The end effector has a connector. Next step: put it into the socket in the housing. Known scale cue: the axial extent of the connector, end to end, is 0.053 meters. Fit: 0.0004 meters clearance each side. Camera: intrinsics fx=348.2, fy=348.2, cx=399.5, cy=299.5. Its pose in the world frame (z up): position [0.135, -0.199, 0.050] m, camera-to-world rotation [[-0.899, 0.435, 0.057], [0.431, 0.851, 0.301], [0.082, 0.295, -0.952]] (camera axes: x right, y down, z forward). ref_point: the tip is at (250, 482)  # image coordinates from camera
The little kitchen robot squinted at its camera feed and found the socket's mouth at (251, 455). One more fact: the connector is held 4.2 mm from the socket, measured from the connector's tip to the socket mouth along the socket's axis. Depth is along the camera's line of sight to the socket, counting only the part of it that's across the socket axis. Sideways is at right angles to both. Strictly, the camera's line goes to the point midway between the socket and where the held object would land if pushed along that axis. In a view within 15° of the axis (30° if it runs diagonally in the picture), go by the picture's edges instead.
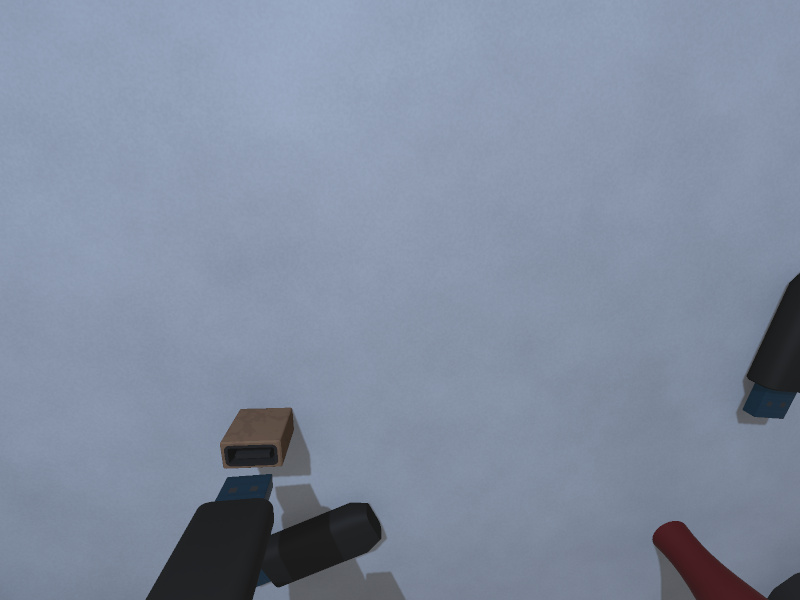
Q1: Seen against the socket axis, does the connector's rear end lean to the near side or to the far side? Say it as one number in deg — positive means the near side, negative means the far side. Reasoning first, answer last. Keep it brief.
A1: If it were straight, the connector would be seen about 46° from end-on
It's seen about 39° from end-on
Its rear end leans 46 - 39 = 7° to the near side, so its tip points to the far side
Answer: 7
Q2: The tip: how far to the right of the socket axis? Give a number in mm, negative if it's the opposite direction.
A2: 2.7
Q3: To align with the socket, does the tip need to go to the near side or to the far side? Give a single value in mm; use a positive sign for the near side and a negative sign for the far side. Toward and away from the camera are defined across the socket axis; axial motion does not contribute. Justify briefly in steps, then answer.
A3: Tip at (250, 482), socket at (251, 455)
Gap along the axis ≈ 4.2 mm
Pushed straight in, it lands at (255, 470)
Its miss has a component of 13.3 px to the far side
Scale that way ≈ 2.89 px/mm
Offset = 13.3 / 2.89 = 4.6 mm
Answer: 4.6
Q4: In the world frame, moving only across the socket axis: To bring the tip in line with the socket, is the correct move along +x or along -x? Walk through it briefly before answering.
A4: Move right ≈ -2.7 mm, along [-0.63, 0.78, 0.00]
Move to the far side ≈ -4.6 mm, along [0.78, 0.63, 0.00]
x: -2.7 × -0.63 + -4.6 × 0.78 = -1.9 mm
Answer: -x
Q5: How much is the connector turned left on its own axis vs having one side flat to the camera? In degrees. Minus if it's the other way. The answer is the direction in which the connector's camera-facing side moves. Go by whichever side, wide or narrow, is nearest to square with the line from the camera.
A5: 23
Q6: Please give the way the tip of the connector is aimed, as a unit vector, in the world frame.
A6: [0.10, 0.09, -0.99]
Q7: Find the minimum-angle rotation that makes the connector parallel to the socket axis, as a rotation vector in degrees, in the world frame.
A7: [-5, 6, 0]
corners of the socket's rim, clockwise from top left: (227, 448), (273, 447), (275, 462), (229, 464)
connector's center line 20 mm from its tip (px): (224, 543)
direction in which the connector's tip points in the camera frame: [-0.13, -0.18, 0.98]
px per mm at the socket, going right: 3.6
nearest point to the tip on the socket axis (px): (246, 466)
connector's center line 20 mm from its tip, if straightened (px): (221, 552)
